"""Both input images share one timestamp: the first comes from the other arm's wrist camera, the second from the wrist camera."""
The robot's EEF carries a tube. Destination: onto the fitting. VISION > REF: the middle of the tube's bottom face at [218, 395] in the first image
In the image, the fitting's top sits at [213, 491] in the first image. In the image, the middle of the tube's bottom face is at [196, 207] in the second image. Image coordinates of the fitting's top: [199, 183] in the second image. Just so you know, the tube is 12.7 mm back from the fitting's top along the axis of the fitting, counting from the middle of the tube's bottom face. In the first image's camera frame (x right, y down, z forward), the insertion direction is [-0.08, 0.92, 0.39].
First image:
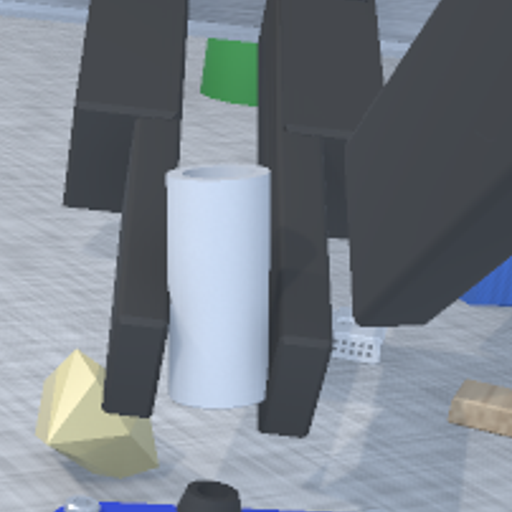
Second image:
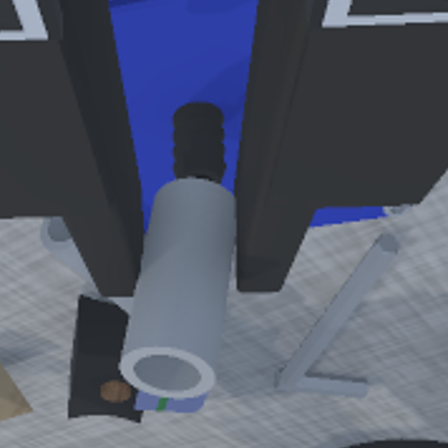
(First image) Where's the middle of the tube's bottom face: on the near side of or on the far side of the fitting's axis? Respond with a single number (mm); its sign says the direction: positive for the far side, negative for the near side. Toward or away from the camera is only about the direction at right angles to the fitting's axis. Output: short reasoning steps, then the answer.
The first image: leading end at [218, 395], fitting at [213, 491]
The second image: leading end at [196, 207], fitting at [199, 183]
Let g be the gap along the axis, d the offset away from the first image's camera, and s the offset to the right in the first image
s ≈ -1.7 mm
In the first image it looks 15.1 mm out along the axis: 0.92 g + 0.39 d = 15.1
In the second image it looks 4.2 mm out along the axis: 0.77 g - 0.63 d + 0.07 s = 4.2
Solving: g = 12.7 mm, d = 8.7 mm
=> 8.7
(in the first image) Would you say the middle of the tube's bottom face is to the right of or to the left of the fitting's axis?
Left
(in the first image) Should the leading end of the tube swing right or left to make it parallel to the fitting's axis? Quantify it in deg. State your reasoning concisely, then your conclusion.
Leading end at [218, 395]
30 mm back along its center line: [218, 207]
If it were straight, that would be at [248, 211]
The difference has a component of 31.1 px left
At about 6.67 px/mm, that's 31.1 / 6.67 = 4.7 mm
Its back end leans asin(4.7 / 30) = 9° that way, so its leading end points right
=> Left, 9 deg
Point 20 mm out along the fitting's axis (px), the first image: [233, 371]
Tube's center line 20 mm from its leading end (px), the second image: [180, 296]
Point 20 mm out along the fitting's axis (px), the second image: [201, 268]
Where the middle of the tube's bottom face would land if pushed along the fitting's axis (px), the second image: [195, 152]
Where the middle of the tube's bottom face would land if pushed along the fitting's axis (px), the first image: [206, 468]
